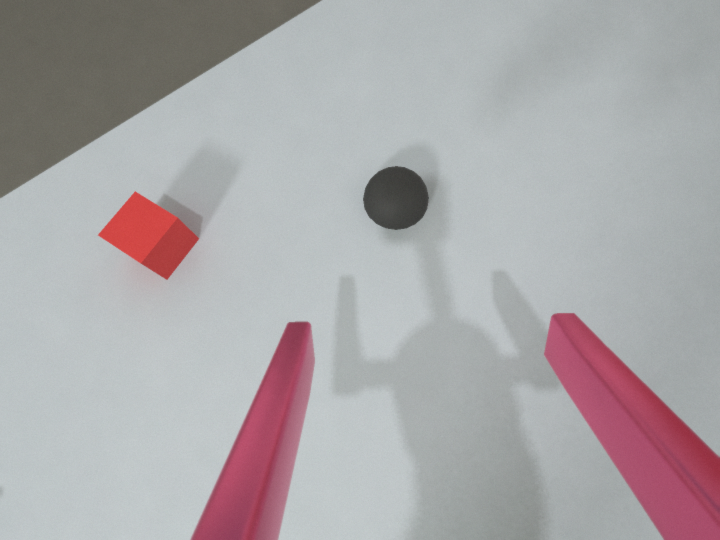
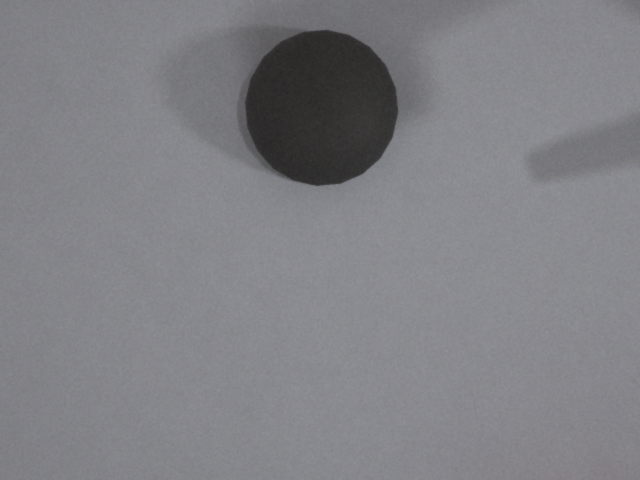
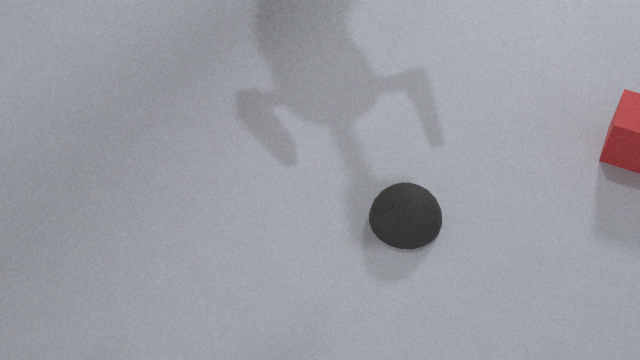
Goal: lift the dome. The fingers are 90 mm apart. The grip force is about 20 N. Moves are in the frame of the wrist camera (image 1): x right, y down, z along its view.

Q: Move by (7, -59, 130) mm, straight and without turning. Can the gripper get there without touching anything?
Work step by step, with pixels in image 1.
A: Path of the gripper's tip: (429, 339) to (410, 223)
Height above the table: 125 mm to 20 mm
Nothing is in the way.
Answer: Yes.
